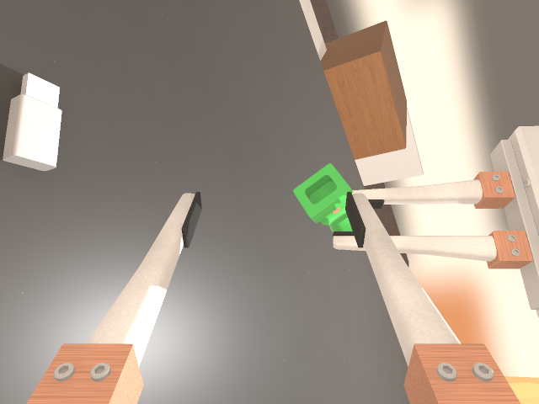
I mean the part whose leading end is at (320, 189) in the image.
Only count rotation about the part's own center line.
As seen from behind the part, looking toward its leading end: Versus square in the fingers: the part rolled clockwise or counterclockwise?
Clockwise
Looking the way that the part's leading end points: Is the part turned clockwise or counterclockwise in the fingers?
Clockwise
